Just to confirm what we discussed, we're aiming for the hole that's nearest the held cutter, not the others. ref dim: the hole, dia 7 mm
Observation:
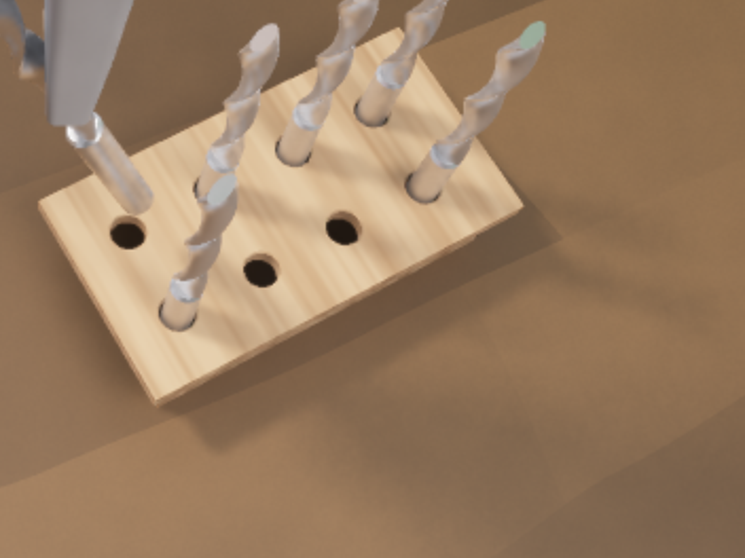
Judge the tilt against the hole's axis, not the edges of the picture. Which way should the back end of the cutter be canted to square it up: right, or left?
It should be canted right.

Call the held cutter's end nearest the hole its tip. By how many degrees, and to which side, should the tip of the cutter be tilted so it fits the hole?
19° to the left

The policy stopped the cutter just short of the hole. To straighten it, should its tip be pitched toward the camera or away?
Its tip should be pitched toward the camera.

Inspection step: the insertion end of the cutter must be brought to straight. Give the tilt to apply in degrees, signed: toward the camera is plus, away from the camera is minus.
8°
